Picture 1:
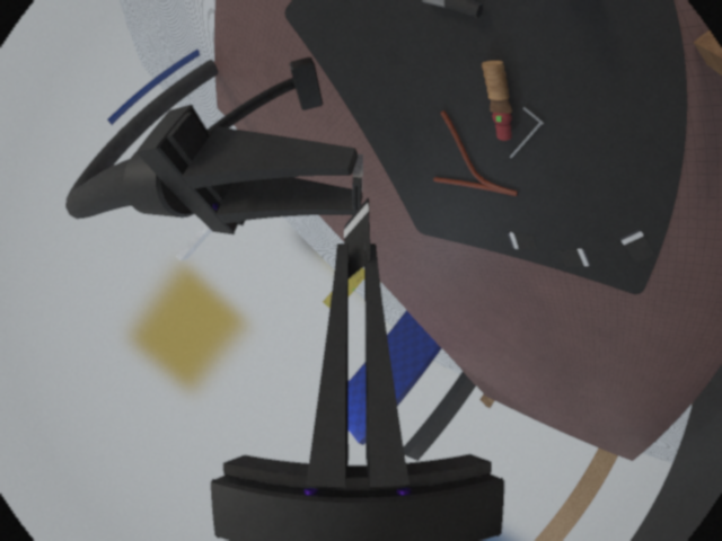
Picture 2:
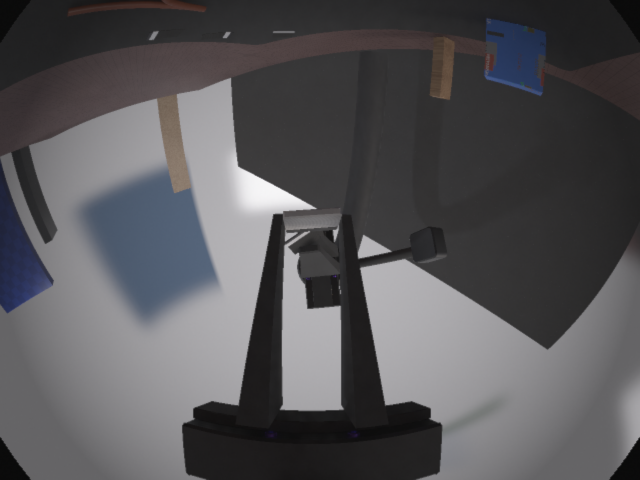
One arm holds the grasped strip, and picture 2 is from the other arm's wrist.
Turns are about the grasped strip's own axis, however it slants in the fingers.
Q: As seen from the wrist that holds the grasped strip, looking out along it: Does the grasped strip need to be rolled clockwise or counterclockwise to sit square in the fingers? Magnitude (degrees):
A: 29 degrees counterclockwise
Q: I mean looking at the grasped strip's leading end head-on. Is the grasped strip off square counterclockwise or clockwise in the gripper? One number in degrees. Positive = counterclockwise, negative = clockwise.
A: 29
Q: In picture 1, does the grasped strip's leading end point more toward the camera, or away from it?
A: Away
